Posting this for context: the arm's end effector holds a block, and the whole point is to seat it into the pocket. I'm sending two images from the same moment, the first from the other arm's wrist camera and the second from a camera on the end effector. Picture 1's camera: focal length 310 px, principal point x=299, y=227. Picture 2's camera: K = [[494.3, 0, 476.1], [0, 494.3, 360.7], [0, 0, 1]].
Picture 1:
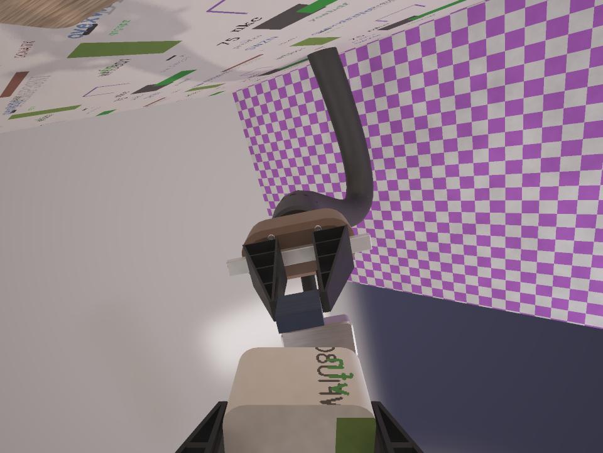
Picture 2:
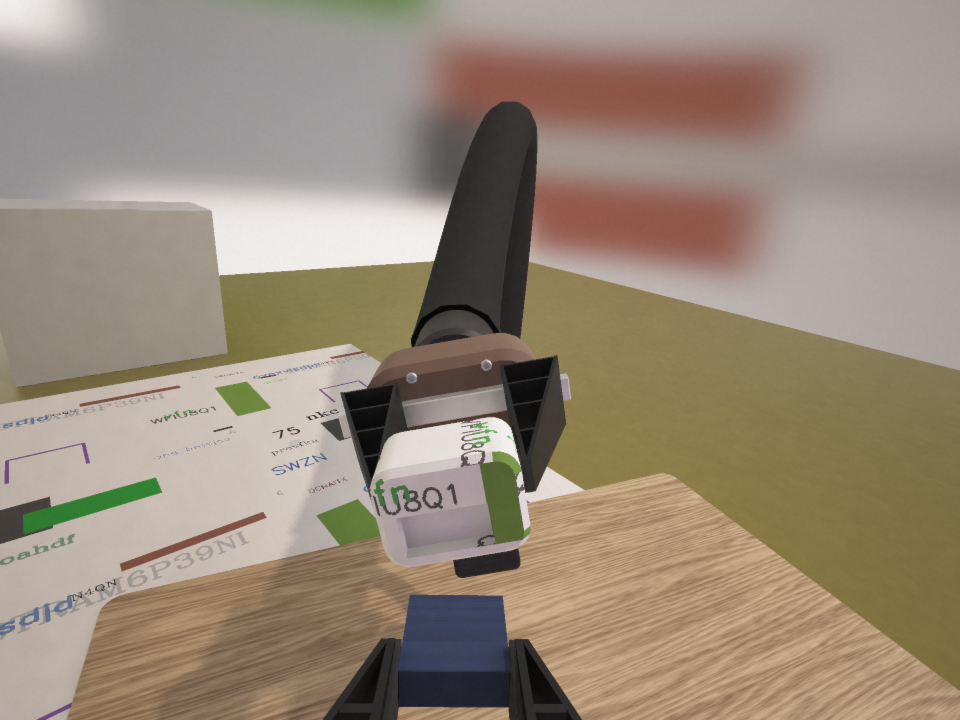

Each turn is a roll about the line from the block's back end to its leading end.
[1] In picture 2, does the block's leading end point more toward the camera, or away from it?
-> Away
